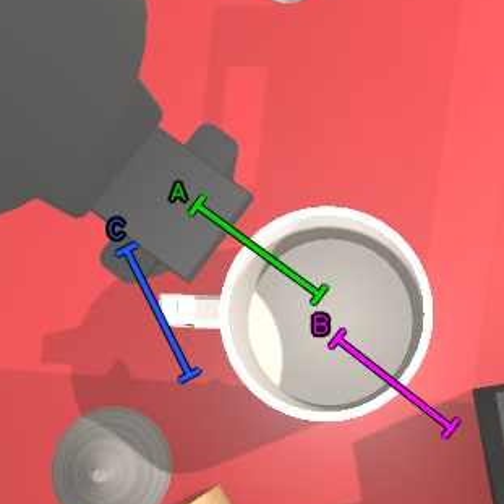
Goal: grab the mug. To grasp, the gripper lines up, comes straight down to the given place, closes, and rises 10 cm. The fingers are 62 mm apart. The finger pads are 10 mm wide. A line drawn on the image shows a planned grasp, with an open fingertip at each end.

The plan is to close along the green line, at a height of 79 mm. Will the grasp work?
No
